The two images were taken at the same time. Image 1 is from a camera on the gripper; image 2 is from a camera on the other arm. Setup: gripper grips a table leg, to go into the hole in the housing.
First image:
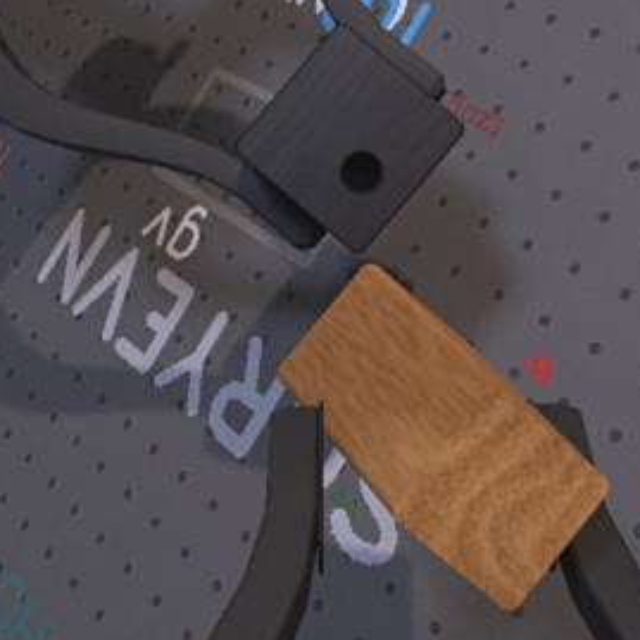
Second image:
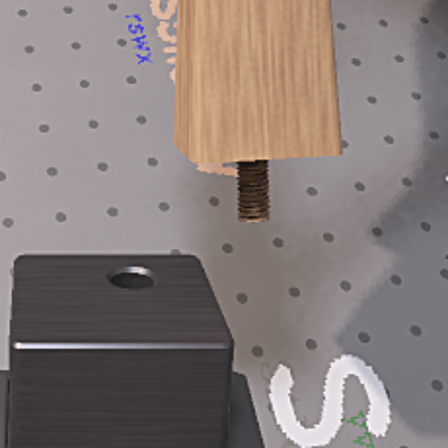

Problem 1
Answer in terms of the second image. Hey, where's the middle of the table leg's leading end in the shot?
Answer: [253, 219]
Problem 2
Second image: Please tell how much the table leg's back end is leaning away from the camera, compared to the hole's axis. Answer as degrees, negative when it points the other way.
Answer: 8
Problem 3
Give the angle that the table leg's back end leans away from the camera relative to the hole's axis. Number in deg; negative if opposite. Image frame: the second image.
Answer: 8
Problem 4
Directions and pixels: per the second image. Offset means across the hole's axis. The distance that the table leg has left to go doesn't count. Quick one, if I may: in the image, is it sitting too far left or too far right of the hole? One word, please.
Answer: right
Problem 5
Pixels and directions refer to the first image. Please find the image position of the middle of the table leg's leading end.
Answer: [363, 349]
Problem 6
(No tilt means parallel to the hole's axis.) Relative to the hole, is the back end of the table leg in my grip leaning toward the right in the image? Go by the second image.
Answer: No
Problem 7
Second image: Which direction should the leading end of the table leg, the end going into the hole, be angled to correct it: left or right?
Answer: left
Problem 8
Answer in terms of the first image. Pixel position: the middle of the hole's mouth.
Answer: [362, 173]
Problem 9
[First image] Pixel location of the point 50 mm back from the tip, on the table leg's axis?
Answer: [428, 419]
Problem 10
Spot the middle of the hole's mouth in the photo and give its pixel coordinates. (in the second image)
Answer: [132, 277]
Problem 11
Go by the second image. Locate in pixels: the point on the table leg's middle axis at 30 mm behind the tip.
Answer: [250, 55]
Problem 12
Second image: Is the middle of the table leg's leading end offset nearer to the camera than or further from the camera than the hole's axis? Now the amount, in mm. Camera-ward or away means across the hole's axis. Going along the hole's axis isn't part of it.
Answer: further, 25.3 mm
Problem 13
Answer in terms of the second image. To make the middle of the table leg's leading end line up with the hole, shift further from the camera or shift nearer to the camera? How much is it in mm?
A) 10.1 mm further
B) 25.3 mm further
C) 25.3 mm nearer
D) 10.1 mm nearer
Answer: C
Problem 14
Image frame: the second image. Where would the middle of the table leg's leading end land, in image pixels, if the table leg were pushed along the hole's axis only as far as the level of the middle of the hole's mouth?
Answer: [253, 228]
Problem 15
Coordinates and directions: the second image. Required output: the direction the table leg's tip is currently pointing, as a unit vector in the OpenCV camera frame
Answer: [0.06, 0.99, 0.15]
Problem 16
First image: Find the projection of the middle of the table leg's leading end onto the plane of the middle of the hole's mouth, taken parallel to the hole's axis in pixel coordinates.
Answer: [363, 347]
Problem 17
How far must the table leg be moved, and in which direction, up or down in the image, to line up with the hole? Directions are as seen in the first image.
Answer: 32.3 mm up
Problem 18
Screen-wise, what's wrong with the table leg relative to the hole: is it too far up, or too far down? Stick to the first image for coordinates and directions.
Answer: It's too far down on the screen.
